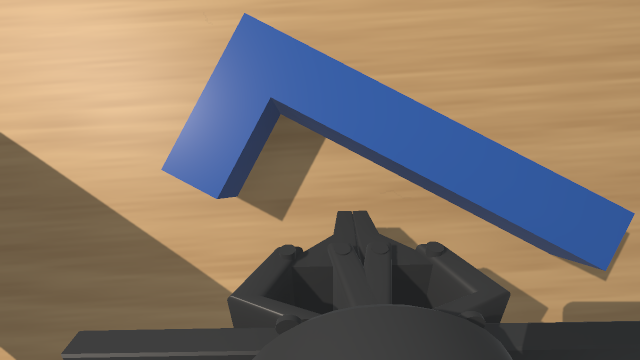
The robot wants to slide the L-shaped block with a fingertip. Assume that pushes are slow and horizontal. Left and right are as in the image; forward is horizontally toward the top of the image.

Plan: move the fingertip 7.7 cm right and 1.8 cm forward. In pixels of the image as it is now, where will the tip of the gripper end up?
(562, 189)

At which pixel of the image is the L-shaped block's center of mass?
(372, 143)

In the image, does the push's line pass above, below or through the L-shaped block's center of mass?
Below it

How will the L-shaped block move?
It slides, and turns counterclockwise by about 15° (seen from above).

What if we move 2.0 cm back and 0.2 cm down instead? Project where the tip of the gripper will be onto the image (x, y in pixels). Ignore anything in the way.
(350, 289)

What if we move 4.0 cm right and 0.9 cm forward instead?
(460, 214)

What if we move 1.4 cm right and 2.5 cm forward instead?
(390, 169)
